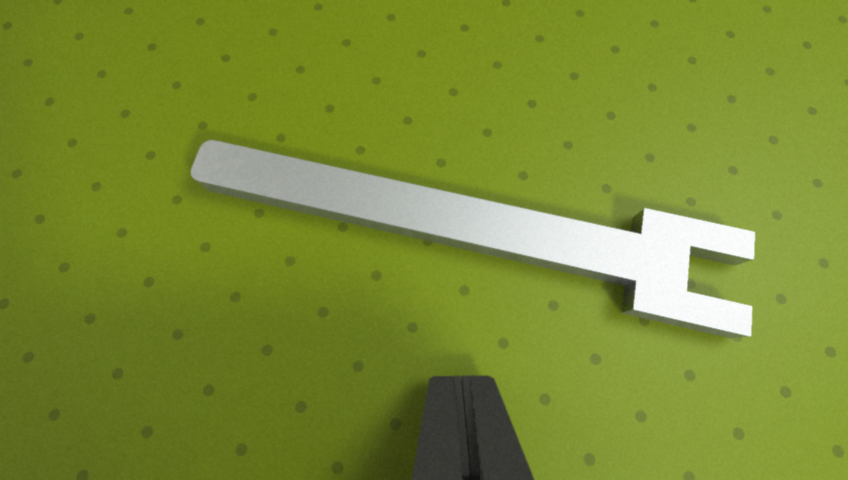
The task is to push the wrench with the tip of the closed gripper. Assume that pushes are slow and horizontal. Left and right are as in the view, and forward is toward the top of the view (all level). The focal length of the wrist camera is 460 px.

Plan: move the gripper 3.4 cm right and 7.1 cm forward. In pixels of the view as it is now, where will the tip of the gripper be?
(567, 136)

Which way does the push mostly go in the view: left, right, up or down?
up

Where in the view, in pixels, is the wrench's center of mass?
(487, 227)

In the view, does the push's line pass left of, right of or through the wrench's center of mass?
Right of it

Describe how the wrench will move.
It slides, and turns counterclockwise by about 20° (seen from above).
